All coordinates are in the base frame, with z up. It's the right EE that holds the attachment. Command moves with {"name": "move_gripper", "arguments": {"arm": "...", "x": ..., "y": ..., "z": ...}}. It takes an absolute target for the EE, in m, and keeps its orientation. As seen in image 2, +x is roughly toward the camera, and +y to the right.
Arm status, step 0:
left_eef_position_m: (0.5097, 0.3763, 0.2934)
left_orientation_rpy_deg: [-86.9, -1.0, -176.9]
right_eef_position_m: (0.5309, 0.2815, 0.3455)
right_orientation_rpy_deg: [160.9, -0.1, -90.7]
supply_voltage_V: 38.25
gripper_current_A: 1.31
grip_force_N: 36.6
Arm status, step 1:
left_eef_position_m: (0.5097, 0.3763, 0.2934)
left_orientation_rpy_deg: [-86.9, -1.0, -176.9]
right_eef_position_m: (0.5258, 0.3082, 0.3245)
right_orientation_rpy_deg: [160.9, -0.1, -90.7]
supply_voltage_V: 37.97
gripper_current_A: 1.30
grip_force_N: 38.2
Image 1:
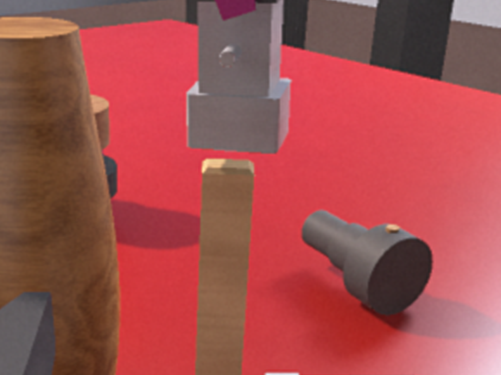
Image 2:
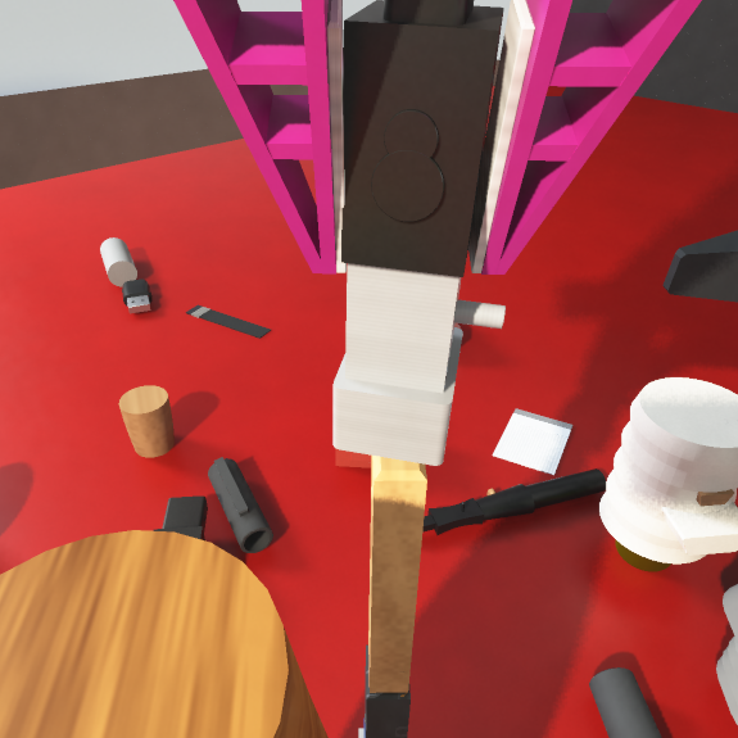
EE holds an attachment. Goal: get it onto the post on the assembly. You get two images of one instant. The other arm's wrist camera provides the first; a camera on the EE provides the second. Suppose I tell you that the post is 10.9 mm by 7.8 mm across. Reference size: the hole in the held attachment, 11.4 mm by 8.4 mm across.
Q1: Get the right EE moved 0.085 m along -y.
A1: {"name": "move_gripper", "arguments": {"arm": "right", "x": 0.5258, "y": 0.2232, "z": 0.3245}}
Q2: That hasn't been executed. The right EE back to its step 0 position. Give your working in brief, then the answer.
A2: Now at (0.5258, 0.3082, 0.3245)
Move by (0.0051, -0.0267, 0.0210)
x: 0.5258 + 0.0051 = 0.5309
y: 0.3082 - 0.0267 = 0.2815
z: 0.3245 + 0.0210 = 0.3455
=> {"name": "move_gripper", "arguments": {"arm": "right", "x": 0.5309, "y": 0.2815, "z": 0.3455}}
